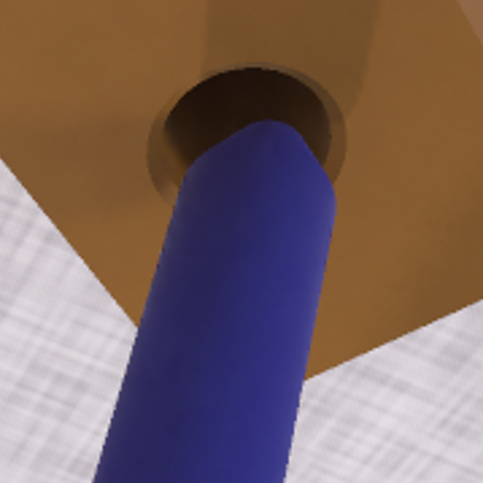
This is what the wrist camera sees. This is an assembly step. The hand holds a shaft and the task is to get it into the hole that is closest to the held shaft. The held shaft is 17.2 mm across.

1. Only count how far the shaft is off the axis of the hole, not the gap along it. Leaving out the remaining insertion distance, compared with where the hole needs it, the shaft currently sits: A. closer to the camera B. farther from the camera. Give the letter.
A
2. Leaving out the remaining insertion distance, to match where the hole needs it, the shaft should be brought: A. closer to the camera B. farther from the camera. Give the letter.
B
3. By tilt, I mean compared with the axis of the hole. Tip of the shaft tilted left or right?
Right
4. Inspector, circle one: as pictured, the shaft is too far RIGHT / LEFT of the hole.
Right
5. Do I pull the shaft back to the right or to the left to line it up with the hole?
left
